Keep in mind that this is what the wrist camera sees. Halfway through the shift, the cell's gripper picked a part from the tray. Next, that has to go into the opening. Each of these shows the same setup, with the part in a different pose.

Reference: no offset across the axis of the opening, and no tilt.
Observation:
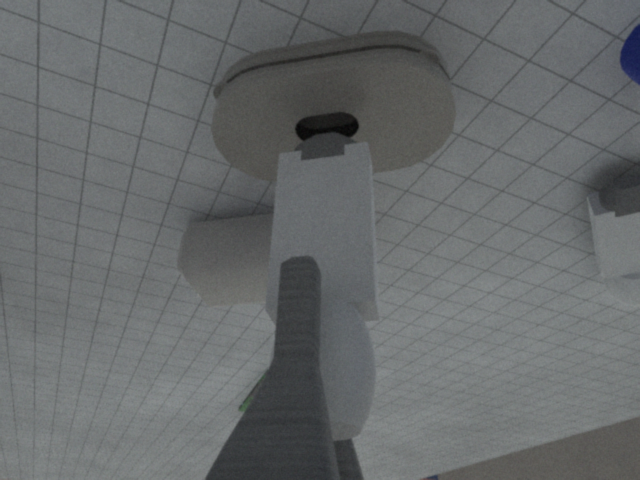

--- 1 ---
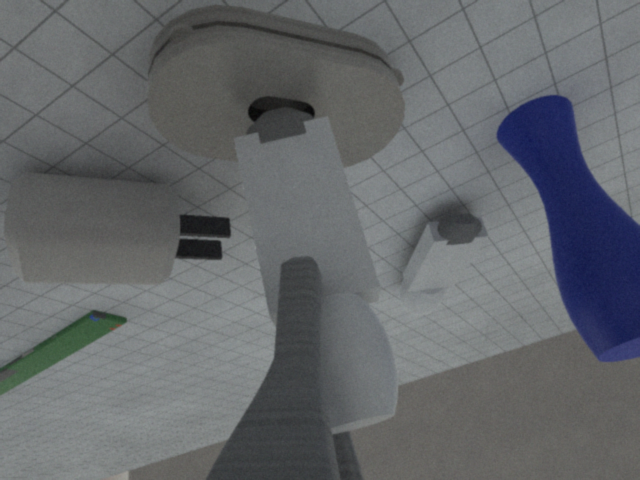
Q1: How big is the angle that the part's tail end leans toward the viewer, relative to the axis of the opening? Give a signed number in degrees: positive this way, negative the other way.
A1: -5

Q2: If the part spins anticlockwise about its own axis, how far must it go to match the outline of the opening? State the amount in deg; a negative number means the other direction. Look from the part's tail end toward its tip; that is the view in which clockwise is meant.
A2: -26

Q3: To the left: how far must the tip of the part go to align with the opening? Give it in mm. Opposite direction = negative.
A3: -1.1

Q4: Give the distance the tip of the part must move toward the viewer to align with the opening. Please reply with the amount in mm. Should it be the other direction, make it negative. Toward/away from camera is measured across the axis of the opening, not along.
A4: -1.2

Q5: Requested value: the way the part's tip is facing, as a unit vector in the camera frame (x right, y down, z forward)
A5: [-0.23, -0.87, 0.43]

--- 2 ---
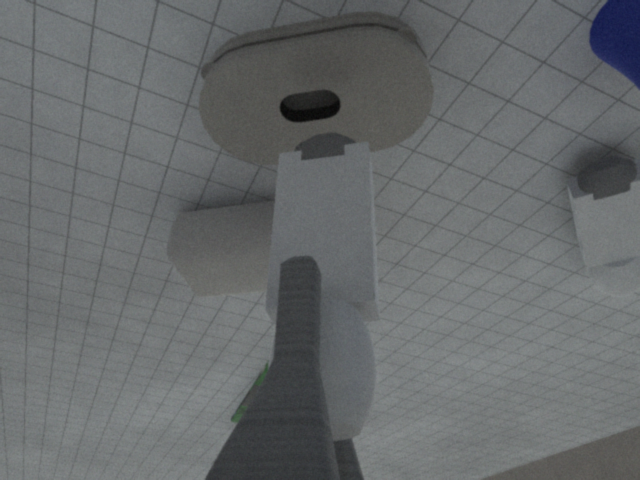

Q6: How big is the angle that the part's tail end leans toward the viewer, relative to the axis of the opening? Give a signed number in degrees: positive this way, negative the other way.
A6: -3

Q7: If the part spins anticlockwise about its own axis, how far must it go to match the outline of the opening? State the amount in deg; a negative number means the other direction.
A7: 0

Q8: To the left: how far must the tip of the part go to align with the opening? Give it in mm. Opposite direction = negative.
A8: 4.2

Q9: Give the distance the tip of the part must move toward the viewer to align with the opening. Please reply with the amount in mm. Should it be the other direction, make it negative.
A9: 0.3

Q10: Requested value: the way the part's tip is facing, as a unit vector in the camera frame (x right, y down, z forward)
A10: [0.02, -0.82, 0.57]

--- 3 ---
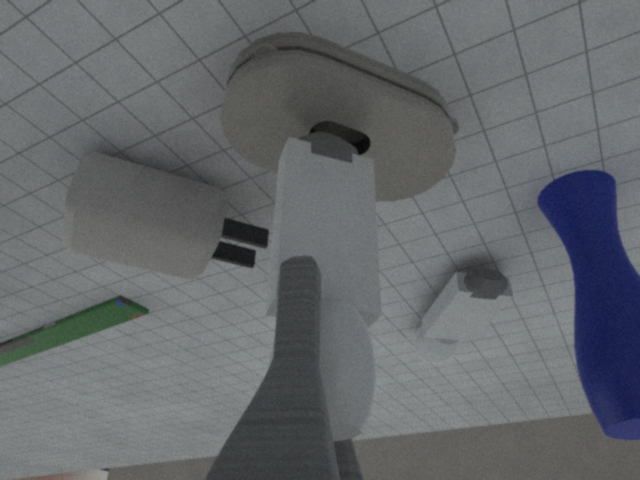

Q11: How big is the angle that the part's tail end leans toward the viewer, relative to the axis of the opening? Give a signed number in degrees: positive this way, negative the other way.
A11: 0

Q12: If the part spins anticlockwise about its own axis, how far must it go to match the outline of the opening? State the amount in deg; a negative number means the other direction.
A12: -6

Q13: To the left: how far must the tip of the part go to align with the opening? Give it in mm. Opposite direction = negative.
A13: -3.2

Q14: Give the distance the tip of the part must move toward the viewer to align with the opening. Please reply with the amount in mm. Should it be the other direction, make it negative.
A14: -1.5

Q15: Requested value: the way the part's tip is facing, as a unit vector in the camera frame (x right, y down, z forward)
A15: [0.02, -0.82, 0.57]

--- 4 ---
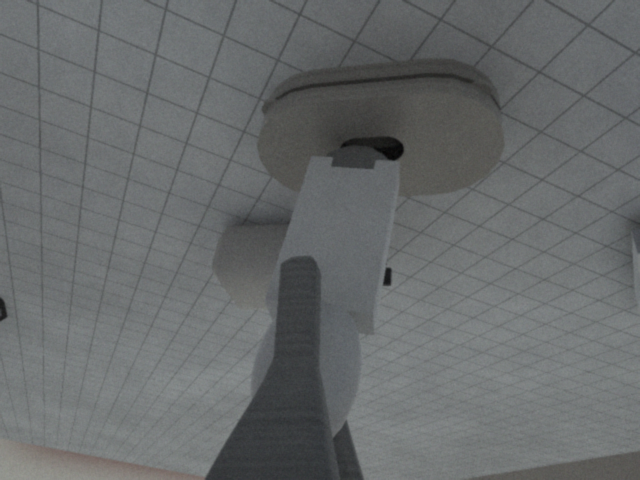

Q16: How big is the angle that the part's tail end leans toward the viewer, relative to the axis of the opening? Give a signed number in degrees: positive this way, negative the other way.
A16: 4

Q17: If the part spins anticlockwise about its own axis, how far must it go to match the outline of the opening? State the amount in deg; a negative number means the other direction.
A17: 4

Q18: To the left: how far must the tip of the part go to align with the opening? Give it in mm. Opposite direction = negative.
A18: -2.6

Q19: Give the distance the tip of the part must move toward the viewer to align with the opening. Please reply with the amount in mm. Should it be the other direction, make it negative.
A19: -0.2

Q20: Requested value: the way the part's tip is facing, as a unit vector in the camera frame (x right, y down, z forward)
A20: [0.21, -0.78, 0.59]

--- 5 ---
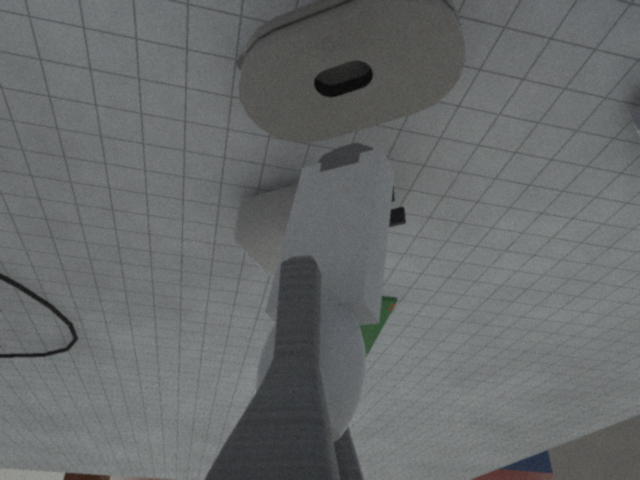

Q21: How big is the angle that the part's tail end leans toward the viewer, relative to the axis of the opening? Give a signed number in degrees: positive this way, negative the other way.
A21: 3

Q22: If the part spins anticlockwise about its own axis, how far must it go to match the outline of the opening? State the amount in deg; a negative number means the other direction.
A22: -3

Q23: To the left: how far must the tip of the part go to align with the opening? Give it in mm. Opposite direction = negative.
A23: 1.7

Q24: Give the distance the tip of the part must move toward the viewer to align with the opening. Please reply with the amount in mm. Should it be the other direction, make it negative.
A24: 5.0

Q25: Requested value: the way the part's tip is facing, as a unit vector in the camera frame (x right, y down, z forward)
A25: [0.16, -0.78, 0.60]
